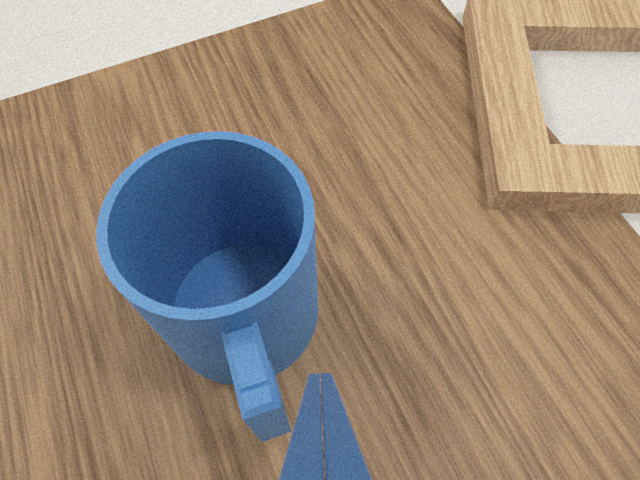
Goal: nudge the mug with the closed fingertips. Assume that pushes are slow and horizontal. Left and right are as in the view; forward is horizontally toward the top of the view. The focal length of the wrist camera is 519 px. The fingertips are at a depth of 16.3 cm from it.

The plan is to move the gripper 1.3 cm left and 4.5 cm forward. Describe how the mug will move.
It slides, and turns counterclockwise by about 20° (seen from above).

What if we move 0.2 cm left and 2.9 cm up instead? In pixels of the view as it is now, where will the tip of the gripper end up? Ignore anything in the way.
(313, 352)

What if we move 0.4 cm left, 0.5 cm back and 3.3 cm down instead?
(311, 412)
